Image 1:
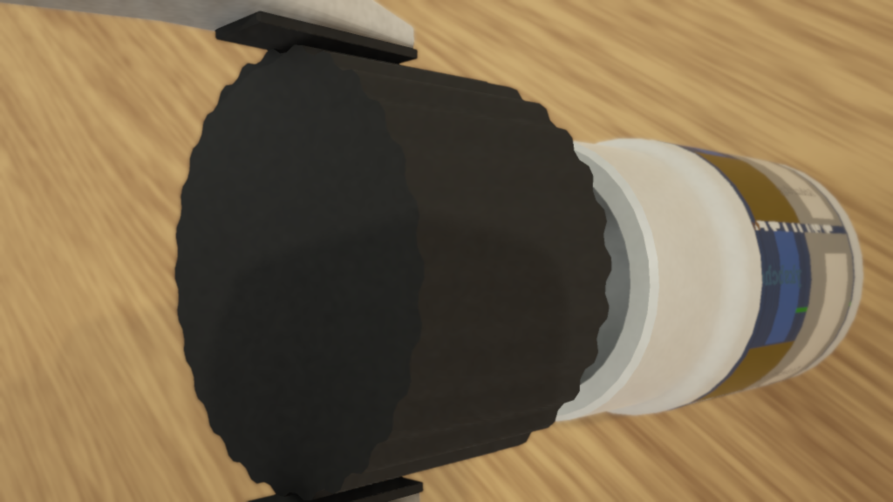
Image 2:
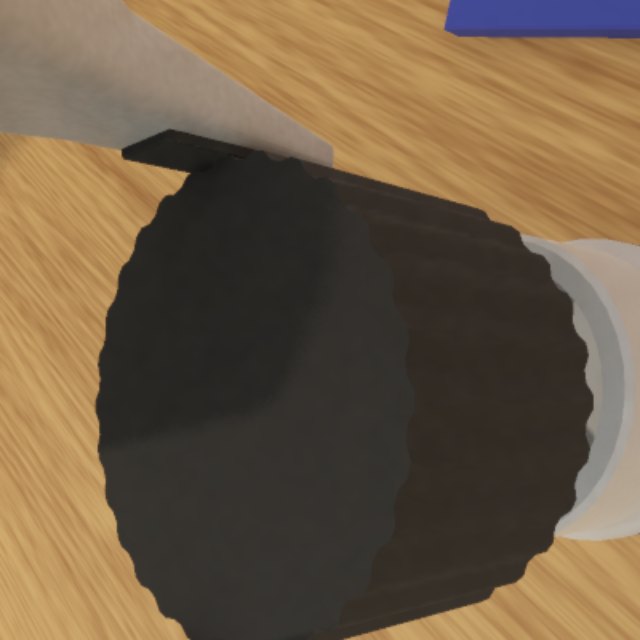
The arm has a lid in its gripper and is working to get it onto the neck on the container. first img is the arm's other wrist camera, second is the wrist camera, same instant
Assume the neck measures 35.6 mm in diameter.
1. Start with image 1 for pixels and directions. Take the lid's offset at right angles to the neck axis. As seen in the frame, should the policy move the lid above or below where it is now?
Below
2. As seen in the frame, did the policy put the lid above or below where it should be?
Above
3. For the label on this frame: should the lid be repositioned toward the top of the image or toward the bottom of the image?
Bottom
